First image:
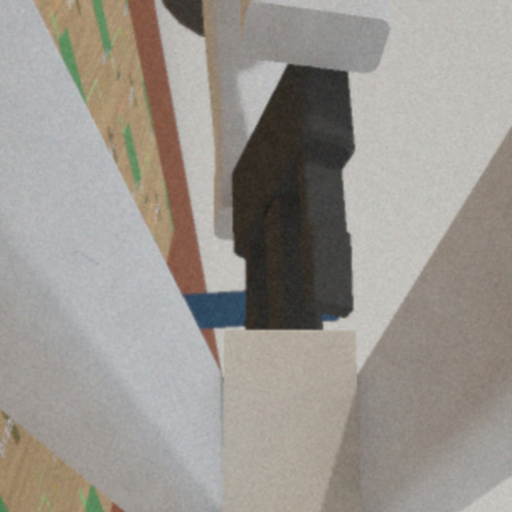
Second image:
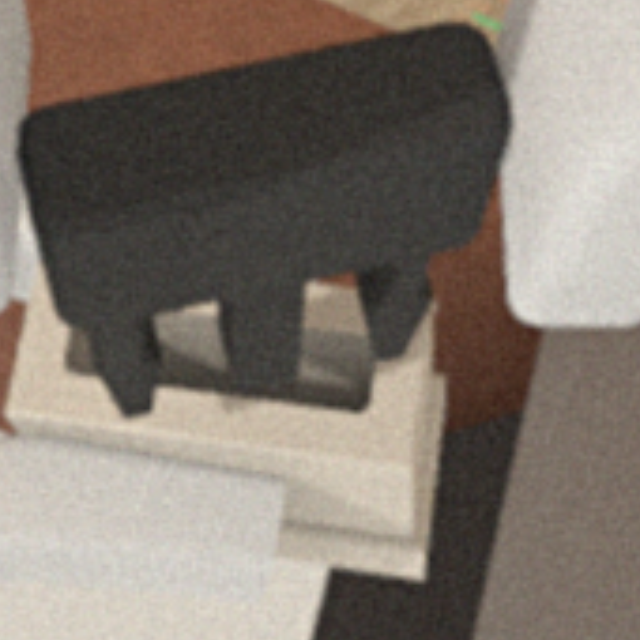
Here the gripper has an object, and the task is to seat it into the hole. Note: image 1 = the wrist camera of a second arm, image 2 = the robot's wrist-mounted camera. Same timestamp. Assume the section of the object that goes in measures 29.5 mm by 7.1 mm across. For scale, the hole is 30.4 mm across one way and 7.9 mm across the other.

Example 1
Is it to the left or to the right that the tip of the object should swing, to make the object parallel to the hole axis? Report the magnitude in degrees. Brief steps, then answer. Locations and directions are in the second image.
Tip at [256, 352]
30 mm back along its center line: [261, 226]
If it were straight, that would be at [227, 232]
The difference has a component of 34.2 px to the right
At about 13.09 px/mm, that's 34.2 / 13.09 = 2.6 mm
Its tail end leans asin(2.6 / 30) = 5° that way, so its tip points to the left
Final answer: right, 5 deg
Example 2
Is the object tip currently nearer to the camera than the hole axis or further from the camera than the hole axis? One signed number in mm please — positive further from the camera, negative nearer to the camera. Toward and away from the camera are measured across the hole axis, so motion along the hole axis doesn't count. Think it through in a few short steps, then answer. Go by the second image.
The second image: tip at [256, 352], hole at [219, 355]
The first image: tip at [296, 348], hole at [285, 390]
Let g be the gap along the axis, d the offset away from the second image's camera, and s the offset to the right in the second image
s ≈ 3.4 mm
In the second image it looks -0.8 mm out along the axis: 0.32 g + 0.95 d - 0.03 s = -0.8
In the first image it looks 6.8 mm out along the axis: 0.91 g + 0.18 d - 0.36 s = 6.8
Solving: g = 9.6 mm, d = -4.0 mm
Final answer: -4.0
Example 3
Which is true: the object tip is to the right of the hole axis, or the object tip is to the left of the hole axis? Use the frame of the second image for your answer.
right
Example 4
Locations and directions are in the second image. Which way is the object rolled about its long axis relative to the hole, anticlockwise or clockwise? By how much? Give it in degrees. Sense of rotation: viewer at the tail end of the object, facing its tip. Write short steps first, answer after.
Across its tip, its midline runs from [114, 384] to [397, 320]
Matched to the hole, that would run from [114, 329] to [401, 375]
So it's rolled about 23° anticlockwise
Final answer: anticlockwise, 23 deg
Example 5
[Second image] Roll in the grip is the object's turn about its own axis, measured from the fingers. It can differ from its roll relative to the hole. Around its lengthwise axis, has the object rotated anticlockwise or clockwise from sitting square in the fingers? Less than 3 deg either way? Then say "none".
anticlockwise
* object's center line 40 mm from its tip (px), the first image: [286, 156]
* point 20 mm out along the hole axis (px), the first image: [284, 276]
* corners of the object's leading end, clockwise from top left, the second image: [106, 348], [386, 285], [407, 356], [122, 421]
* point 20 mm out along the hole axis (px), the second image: [198, 285]
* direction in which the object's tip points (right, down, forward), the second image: [0.02, 0.43, 0.90]
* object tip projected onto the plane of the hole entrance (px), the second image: [264, 382]
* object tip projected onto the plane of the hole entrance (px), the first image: [297, 402]
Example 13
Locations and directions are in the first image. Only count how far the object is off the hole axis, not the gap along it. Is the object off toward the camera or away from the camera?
away from the camera
